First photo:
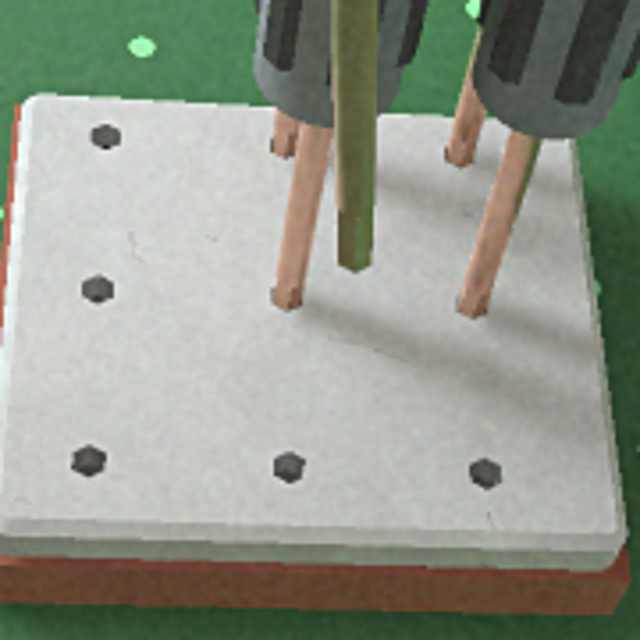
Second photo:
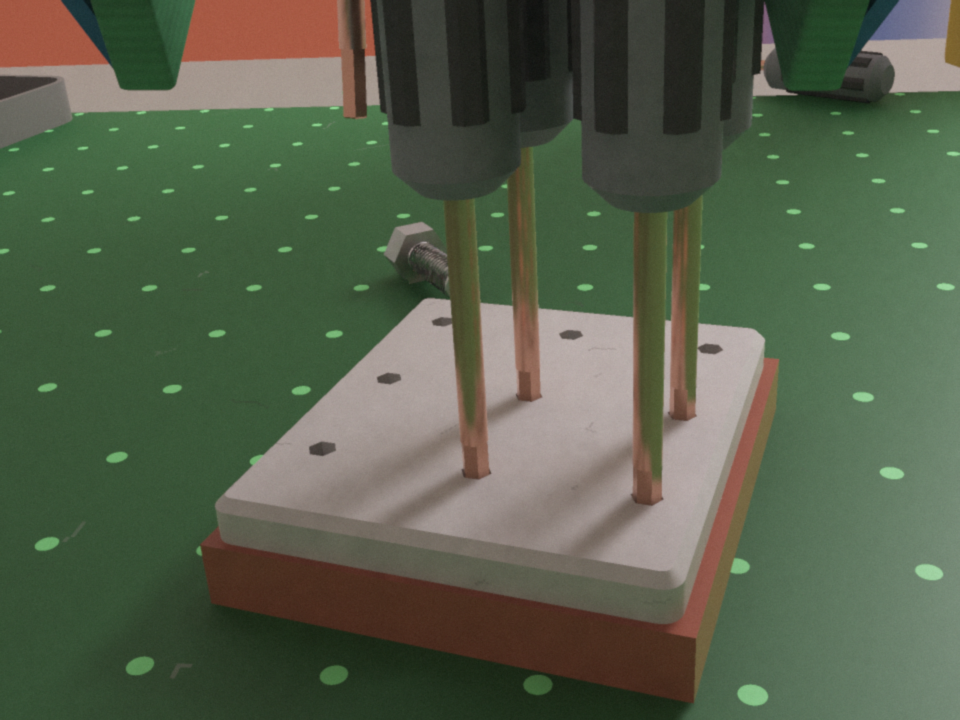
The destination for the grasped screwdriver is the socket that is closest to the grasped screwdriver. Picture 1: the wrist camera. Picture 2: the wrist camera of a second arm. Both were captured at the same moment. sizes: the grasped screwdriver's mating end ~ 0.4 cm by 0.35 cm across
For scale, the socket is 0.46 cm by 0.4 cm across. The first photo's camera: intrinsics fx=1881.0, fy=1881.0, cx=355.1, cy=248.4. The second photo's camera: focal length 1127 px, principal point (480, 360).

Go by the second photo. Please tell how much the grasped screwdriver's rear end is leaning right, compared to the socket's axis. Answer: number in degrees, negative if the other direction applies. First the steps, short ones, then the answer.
Tip at (355, 117)
10 mm back along its center line: (352, 48)
If it were straight, that would be at (348, 49)
The difference has a component of 4.4 px right
At about 6.85 px/mm, that's 4.4 / 6.85 = 0.6 mm
Its rear end leans asin(0.6 / 10) = 3° that way, so its tip points left
=> +3
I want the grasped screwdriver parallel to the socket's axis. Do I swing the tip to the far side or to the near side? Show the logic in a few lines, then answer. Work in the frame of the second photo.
Tip at (355, 117)
10 mm back along its center line: (352, 48)
If it were straight, that would be at (348, 49)
The difference has a component of 1.4 px to the far side
At about 1.21 px/mm, that's 1.4 / 1.21 = 1.2 mm
Its rear end leans asin(1.2 / 10) = 7° that way, so its tip points to the near side
=> Far side
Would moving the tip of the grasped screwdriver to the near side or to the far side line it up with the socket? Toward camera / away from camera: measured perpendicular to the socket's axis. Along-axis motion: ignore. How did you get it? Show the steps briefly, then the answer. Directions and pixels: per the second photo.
The second photo: tip at (355, 117), socket at (389, 378)
The first photo: tip at (355, 258), socket at (290, 467)
Let g be the gap along the axis, d the offset away from the second photo's camera, and s the offset to the right in the second photo
s ≈ -1.1 mm
In the second photo it looks 39.4 mm out along the axis: 0.9 g + 0.44 d = 39.4
In the first photo it looks 22.1 mm out along the axis: 0.49 g - 0.54 d + 0.68 s = 22.1
Solving: g = 44.7 mm, d = -1.8 mm
=> Far side
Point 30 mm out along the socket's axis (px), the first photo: (317, 334)
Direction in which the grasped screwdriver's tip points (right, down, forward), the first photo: [0.00, 0.58, 0.81]
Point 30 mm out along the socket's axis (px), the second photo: (372, 208)
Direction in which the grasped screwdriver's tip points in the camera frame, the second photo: [0.00, 0.95, 0.32]
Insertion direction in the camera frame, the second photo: [0.05, 0.90, 0.43]
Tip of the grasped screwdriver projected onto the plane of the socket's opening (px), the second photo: (382, 384)
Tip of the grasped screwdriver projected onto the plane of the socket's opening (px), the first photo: (307, 469)
